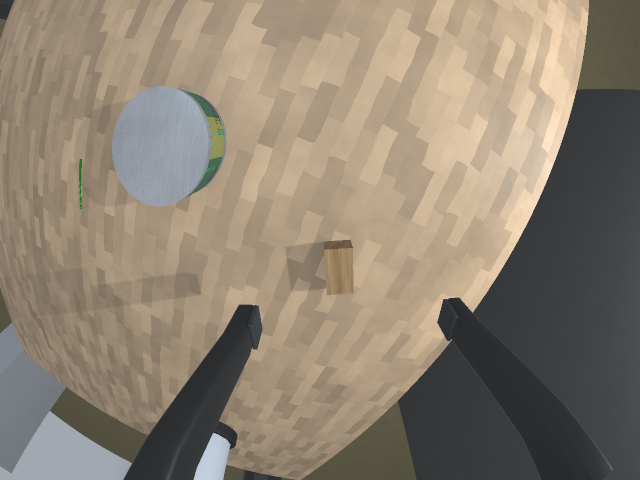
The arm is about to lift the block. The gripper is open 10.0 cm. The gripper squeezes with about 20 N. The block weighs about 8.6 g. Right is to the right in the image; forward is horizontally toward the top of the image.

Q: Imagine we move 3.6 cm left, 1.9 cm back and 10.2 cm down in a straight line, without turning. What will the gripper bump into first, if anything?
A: The table
